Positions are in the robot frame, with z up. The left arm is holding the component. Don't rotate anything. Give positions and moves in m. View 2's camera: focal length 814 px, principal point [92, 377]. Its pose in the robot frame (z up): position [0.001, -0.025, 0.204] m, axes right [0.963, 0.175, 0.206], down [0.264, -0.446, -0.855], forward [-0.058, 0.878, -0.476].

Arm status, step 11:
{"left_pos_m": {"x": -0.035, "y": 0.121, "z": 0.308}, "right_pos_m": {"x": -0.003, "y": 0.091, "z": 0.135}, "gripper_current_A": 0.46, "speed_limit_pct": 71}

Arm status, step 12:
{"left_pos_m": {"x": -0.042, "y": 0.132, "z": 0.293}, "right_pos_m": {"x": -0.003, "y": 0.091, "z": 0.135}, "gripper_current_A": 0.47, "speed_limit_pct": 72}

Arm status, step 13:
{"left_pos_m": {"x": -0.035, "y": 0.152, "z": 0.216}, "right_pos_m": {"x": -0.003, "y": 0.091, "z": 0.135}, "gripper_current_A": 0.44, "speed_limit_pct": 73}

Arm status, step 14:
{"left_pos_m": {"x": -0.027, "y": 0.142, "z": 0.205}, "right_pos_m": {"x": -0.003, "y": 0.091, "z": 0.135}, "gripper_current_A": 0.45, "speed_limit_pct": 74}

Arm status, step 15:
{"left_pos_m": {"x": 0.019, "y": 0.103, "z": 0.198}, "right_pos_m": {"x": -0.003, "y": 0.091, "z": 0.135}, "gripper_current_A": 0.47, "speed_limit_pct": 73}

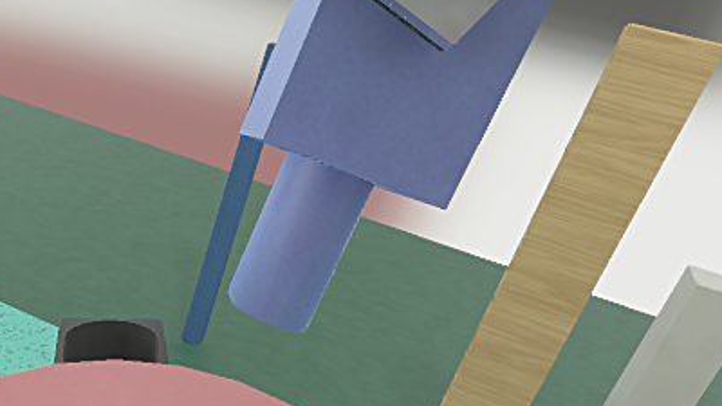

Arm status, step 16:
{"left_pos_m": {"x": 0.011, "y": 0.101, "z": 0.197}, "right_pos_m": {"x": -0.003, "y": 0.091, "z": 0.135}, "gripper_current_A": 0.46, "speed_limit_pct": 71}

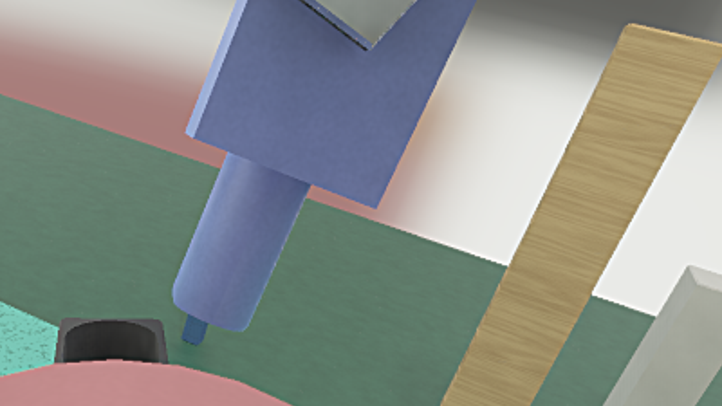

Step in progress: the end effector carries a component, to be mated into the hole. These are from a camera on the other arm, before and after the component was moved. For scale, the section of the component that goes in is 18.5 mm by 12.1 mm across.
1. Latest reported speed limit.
71%
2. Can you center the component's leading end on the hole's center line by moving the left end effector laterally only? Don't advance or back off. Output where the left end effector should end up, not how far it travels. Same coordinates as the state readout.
{"x": -0.003, "y": 0.095, "z": 0.194}
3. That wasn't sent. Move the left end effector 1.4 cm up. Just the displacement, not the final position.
{"x": 0.000, "y": 0.000, "z": 0.014}
